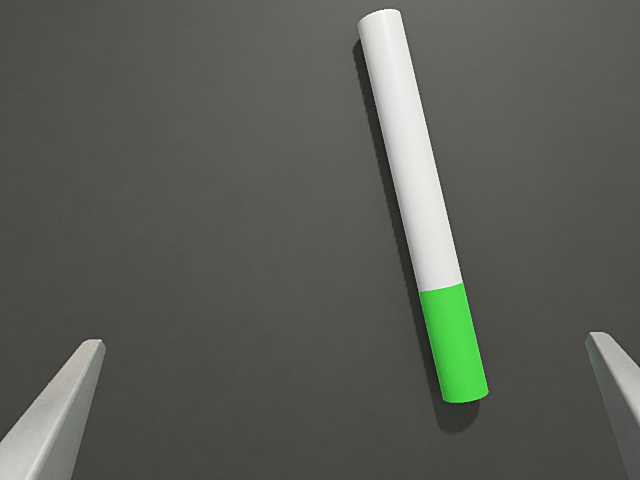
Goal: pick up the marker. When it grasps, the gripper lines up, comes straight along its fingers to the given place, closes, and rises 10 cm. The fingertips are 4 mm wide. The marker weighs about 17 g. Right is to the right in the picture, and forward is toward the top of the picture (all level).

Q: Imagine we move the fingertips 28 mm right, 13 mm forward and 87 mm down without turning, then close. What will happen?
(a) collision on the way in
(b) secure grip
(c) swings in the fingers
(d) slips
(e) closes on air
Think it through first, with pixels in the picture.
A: Open fingertips: (277, 270) and (556, 265)
Their height above the table: 3 mm
Way in: clear.
The fingers overlap it by 20 mm from their tips.
Width at the pads: 16 mm
Once gripped, the pads press on it head-on.
Weight: about 17 g
Center of mass: (421, 206)
The pads can hold that.
Answer: b

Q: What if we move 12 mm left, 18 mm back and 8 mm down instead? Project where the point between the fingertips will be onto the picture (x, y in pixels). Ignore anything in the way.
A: (287, 413)

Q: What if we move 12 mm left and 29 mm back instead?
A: (284, 478)

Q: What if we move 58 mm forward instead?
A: (341, 69)

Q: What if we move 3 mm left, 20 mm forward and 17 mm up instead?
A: (324, 245)

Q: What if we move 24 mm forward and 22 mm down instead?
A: (342, 231)

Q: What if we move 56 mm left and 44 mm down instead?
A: (152, 315)

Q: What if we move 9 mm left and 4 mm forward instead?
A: (299, 323)
